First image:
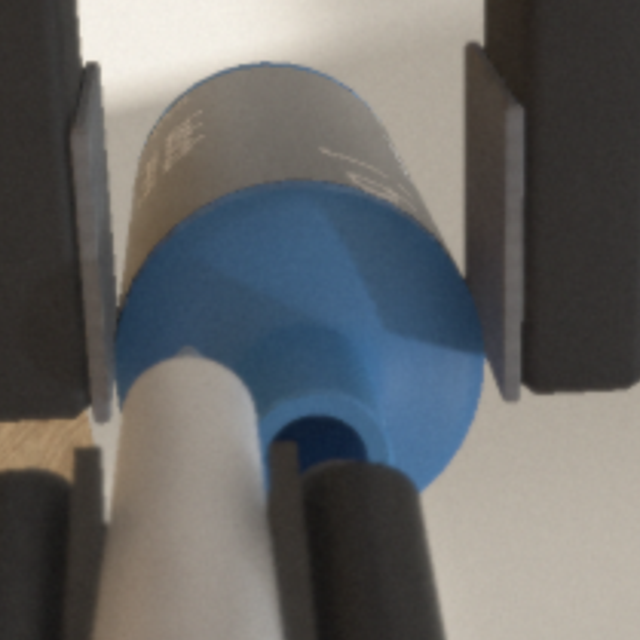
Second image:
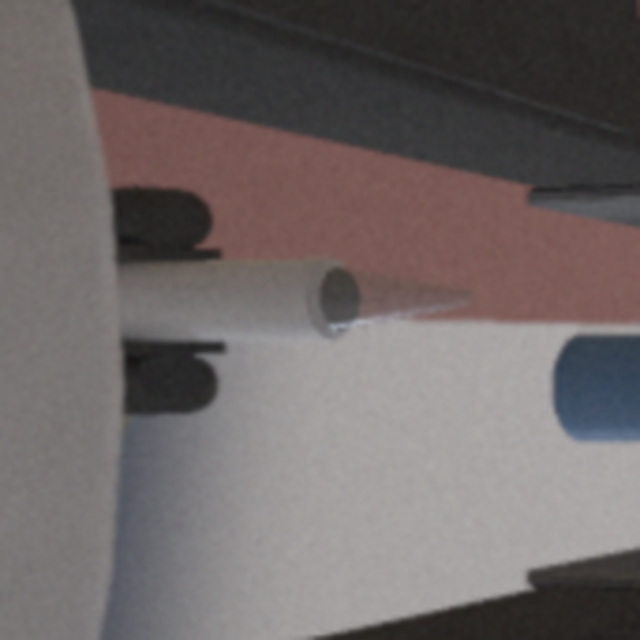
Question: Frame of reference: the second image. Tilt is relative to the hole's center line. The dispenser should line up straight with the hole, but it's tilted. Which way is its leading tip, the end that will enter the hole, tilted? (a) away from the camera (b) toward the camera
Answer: a
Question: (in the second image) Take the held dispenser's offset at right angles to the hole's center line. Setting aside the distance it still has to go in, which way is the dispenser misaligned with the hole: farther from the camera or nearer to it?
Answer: Nearer
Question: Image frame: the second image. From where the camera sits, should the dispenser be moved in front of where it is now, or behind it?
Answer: behind
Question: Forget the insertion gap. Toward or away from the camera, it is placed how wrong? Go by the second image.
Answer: Too much toward the camera
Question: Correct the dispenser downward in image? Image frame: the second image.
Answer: Yes
